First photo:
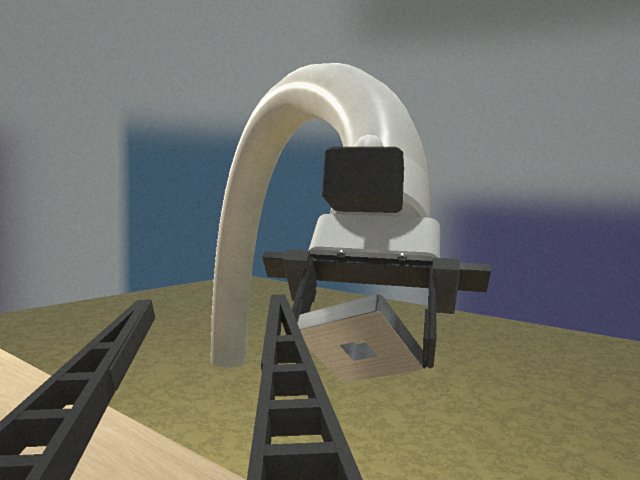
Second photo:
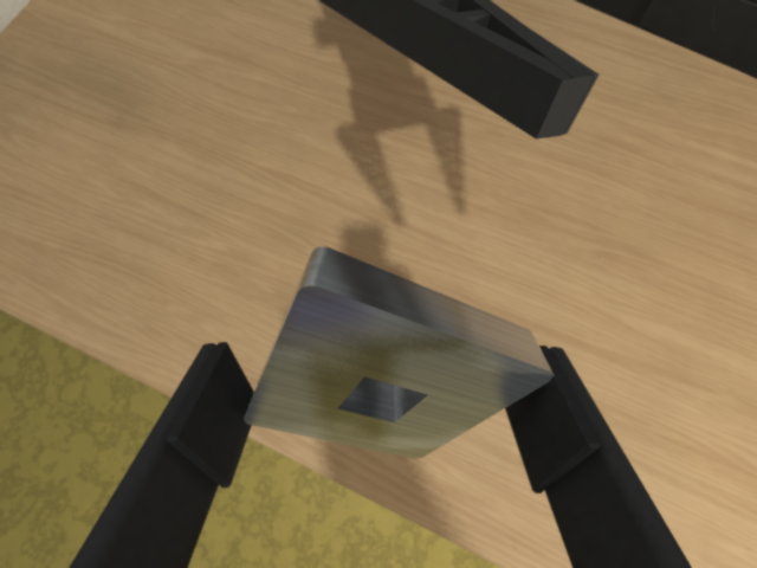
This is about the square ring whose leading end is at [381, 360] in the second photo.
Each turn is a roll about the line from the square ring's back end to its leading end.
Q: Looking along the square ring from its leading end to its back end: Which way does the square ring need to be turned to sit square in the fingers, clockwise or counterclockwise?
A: Clockwise

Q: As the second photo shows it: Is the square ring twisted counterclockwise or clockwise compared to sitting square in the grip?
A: Clockwise

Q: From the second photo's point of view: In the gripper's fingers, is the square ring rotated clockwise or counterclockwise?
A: Clockwise
